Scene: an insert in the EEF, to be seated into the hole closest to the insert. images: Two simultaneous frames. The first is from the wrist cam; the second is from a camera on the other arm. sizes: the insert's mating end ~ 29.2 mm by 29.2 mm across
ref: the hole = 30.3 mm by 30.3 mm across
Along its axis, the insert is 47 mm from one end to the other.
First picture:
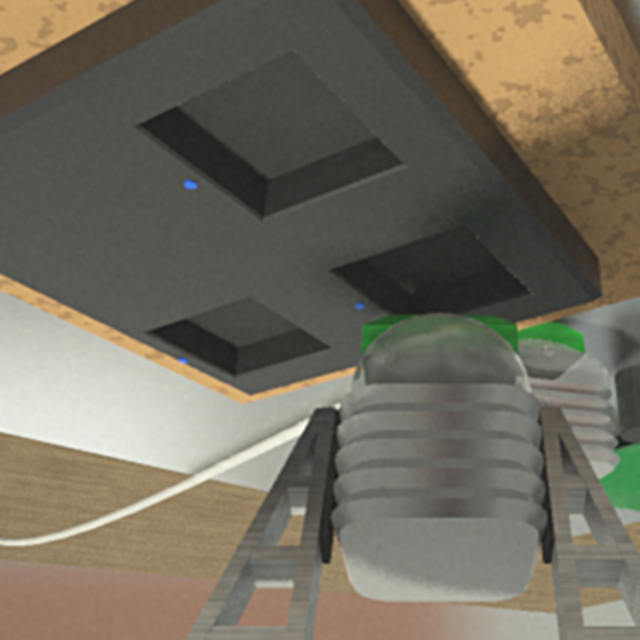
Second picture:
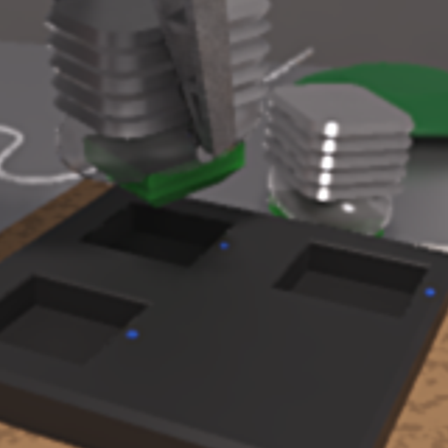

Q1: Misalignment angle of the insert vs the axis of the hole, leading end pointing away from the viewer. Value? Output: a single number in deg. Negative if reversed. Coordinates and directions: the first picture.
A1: 7
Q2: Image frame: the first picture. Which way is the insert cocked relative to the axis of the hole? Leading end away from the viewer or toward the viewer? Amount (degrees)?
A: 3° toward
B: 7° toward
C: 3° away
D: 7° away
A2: D
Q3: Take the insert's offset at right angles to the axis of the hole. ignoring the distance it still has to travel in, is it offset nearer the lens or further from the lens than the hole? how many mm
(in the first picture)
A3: further from the lens, 2.0 mm
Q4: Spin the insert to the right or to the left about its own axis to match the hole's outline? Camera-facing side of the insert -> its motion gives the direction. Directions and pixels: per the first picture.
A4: Left
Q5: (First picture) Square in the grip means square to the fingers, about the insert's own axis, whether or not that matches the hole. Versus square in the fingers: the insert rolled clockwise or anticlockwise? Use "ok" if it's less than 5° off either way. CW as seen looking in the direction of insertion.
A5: ok
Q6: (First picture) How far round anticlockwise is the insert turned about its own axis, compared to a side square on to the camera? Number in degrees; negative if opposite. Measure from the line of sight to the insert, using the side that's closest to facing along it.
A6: 0
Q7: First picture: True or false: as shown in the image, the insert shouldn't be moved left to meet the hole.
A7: False
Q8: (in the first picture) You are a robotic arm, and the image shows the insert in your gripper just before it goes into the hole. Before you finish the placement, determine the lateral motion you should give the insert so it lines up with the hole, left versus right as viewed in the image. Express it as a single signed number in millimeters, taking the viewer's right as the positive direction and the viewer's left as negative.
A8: -1.0 mm
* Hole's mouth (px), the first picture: (433, 282)
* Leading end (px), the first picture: (440, 343)
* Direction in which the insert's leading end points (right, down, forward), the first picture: [0.00, -0.85, 0.52]
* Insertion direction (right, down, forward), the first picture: [-0.03, -0.91, 0.41]
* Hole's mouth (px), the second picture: (158, 232)
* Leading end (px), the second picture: (164, 181)
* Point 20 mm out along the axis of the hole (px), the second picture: (161, 159)
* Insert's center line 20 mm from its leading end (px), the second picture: (161, 108)
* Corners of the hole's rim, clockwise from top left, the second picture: (79, 240), (133, 201), (234, 223), (188, 266)
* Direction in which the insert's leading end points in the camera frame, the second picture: [0.05, 0.84, 0.53]
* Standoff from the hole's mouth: 13.5 mm
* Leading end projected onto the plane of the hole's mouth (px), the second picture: (162, 229)
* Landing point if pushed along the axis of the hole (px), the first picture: (438, 286)
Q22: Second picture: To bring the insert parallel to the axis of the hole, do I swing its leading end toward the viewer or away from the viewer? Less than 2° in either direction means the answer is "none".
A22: Toward
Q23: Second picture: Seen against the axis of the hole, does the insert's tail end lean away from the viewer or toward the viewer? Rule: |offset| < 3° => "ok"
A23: Toward
